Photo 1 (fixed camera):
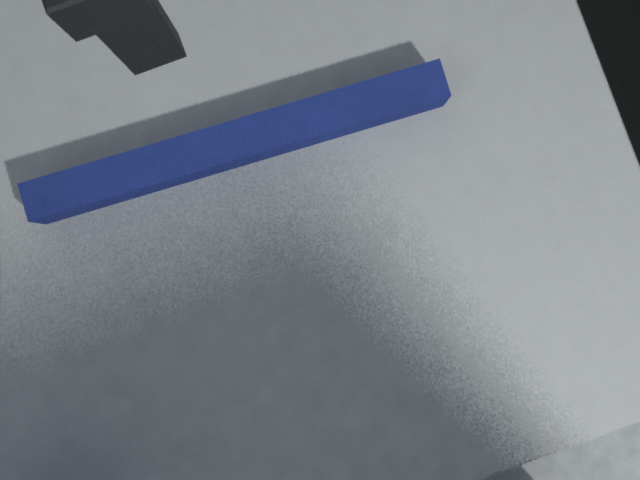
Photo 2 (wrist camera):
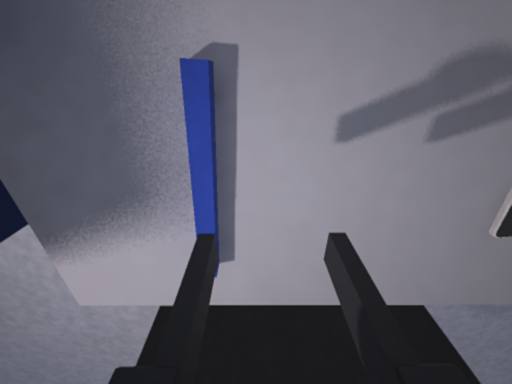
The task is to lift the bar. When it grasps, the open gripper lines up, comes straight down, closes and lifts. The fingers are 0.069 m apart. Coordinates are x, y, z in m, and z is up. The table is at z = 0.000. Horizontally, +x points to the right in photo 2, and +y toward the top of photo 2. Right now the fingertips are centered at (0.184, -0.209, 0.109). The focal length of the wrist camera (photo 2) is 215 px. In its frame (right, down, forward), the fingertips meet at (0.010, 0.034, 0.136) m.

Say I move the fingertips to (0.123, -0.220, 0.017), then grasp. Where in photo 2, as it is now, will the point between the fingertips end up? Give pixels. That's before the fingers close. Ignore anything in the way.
(205, 191)

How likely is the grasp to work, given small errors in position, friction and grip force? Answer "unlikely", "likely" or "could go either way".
likely
